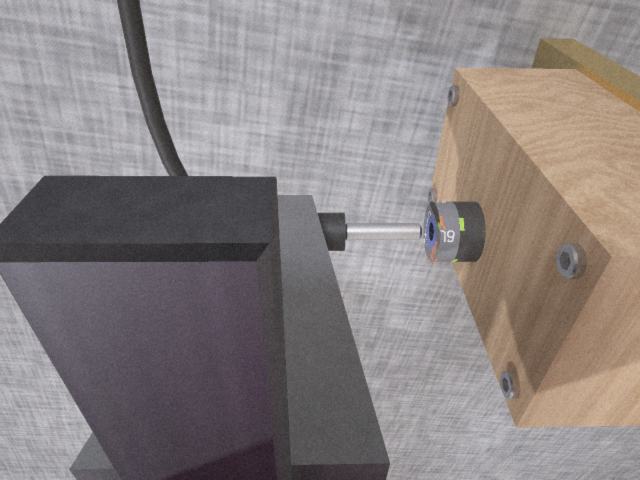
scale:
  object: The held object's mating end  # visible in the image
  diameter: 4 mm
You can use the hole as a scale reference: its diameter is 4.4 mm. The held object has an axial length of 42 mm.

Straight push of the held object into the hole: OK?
Yes. It's lined up and straight, so push it straight in.
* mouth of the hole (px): (431, 231)
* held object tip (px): (420, 231)
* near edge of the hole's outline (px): (434, 231)
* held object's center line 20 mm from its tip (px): (335, 231)
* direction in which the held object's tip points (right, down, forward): [1.00, 0.00, 0.03]
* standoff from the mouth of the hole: 3 mm
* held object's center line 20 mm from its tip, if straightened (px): (335, 231)
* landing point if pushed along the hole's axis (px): (431, 231)
